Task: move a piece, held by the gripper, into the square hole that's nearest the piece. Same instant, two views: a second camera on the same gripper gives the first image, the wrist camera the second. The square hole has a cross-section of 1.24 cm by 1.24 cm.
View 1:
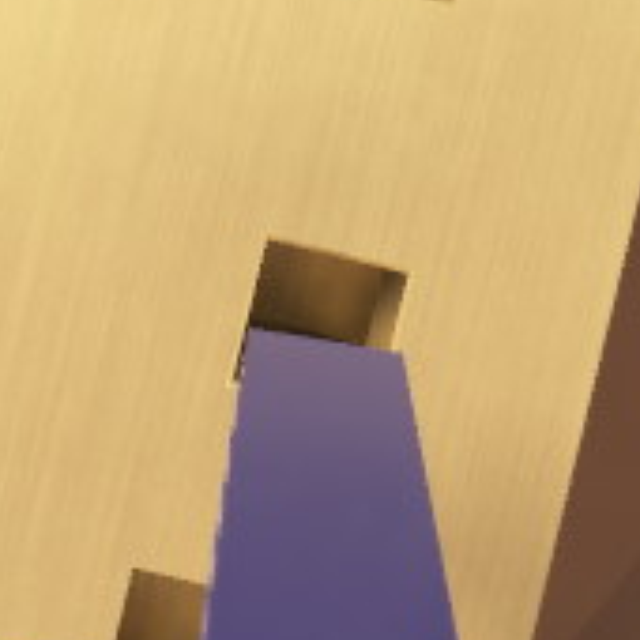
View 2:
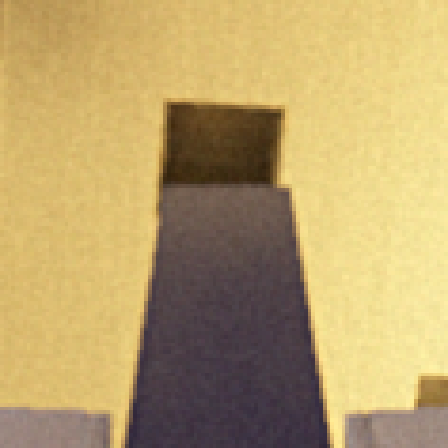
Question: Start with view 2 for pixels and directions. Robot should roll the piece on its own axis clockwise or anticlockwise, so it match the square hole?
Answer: clockwise
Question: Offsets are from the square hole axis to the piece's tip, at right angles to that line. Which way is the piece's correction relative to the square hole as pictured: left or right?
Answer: Left
